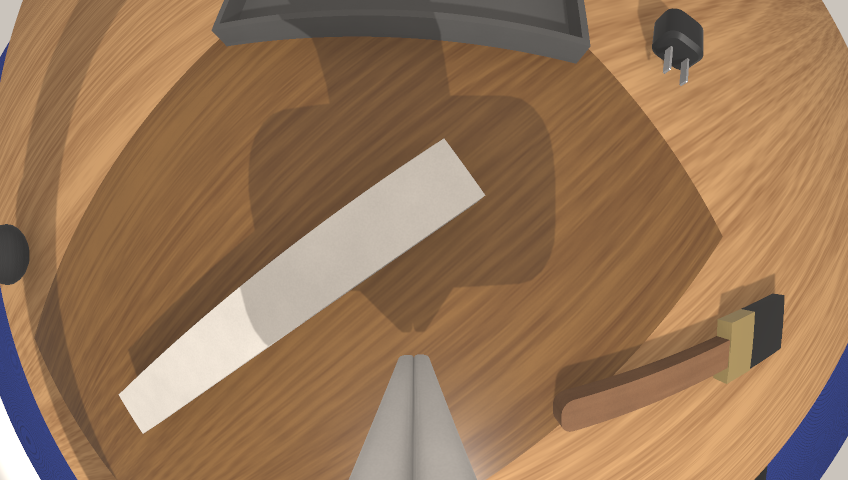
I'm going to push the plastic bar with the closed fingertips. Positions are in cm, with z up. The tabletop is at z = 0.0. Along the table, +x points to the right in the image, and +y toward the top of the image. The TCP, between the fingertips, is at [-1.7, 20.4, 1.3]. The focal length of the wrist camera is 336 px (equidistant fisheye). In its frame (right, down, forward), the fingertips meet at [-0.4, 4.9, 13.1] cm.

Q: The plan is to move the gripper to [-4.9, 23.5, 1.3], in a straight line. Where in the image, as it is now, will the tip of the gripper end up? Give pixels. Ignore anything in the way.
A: [333, 284]

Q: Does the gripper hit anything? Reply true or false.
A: true

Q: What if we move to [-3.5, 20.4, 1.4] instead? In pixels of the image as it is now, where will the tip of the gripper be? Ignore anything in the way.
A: [369, 360]

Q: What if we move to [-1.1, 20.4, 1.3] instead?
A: [427, 360]

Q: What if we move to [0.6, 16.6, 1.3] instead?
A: [466, 437]
